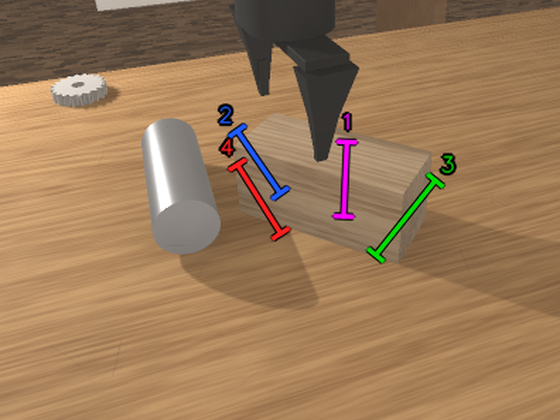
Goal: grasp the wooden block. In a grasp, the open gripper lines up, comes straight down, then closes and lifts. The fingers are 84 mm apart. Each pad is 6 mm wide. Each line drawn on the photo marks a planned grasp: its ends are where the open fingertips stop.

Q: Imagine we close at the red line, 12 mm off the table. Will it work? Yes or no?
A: No
